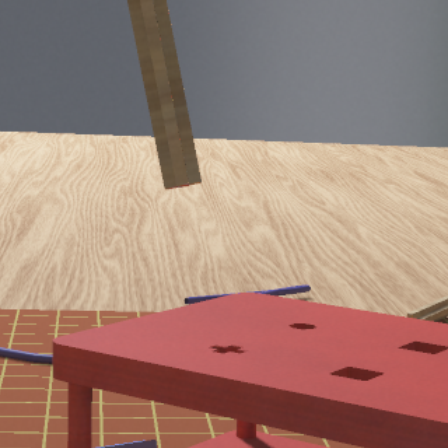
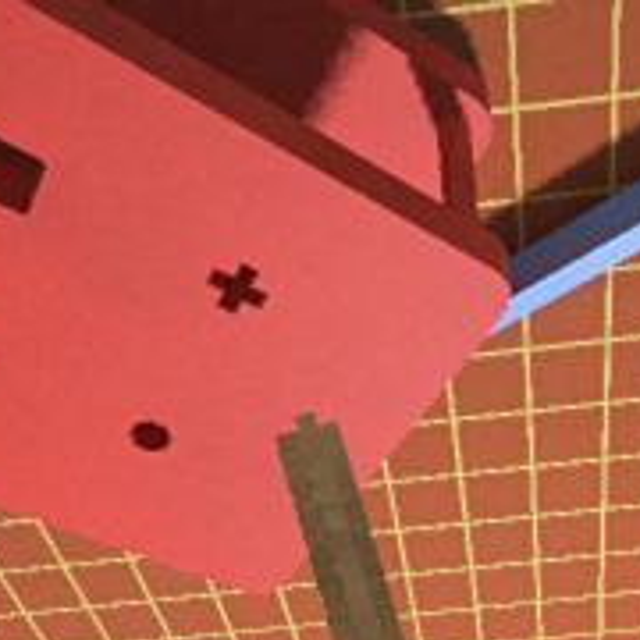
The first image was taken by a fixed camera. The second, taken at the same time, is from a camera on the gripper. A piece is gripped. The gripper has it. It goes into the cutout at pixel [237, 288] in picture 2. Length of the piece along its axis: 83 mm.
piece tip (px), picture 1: (183, 186)
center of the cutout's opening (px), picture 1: (228, 349)
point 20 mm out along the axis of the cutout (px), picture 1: (231, 252)
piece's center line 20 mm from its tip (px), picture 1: (162, 82)
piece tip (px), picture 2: (306, 433)
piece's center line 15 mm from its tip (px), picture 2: (339, 545)
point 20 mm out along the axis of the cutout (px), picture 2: (233, 400)
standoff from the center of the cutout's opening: 34 mm
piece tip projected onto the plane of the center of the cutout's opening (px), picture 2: (306, 234)
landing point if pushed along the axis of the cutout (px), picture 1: (178, 356)

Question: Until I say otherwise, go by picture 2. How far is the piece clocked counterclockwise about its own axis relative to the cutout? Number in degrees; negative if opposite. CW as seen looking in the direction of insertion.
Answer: 35

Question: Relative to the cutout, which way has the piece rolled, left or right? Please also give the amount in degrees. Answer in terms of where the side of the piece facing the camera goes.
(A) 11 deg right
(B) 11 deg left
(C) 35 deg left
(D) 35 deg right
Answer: C

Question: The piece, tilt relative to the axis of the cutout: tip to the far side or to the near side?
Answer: near side

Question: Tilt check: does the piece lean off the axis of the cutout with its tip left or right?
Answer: left

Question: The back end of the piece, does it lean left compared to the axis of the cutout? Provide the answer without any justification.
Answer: no

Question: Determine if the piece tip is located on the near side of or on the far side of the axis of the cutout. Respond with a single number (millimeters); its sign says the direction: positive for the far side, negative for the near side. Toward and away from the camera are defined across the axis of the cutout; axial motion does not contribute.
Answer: -9

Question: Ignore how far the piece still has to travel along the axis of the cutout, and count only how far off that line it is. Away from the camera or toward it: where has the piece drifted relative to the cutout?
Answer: Toward it
